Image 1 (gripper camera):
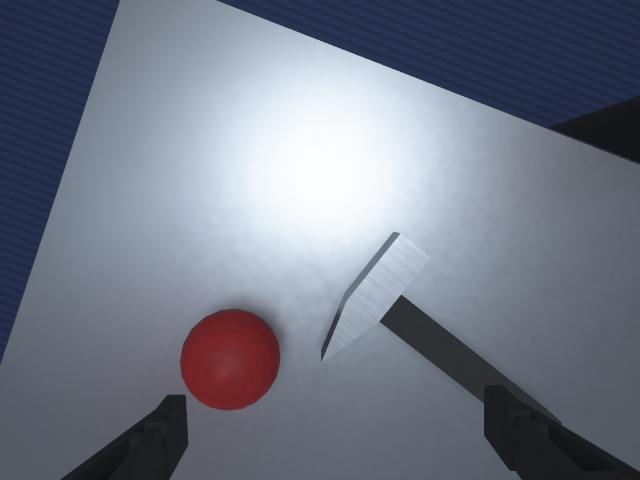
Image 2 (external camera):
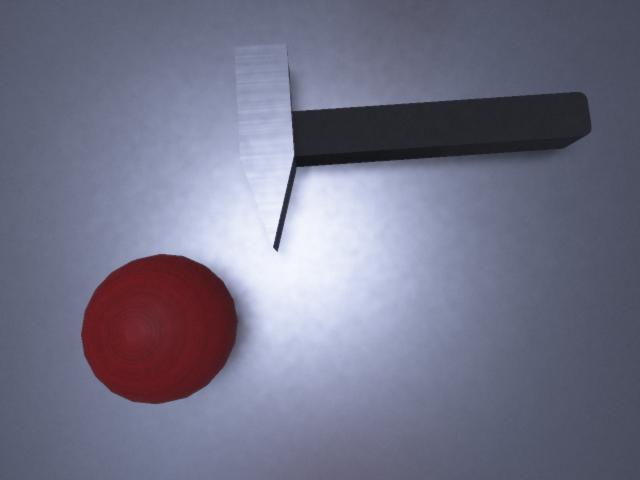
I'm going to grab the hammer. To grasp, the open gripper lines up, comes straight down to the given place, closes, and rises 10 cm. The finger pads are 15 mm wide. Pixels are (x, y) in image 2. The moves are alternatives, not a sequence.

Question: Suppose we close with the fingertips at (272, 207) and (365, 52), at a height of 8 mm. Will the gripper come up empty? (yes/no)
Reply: yes

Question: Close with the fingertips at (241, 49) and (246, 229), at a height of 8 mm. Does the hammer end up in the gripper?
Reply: No

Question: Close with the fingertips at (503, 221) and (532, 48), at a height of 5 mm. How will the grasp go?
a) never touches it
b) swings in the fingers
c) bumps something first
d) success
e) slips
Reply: b
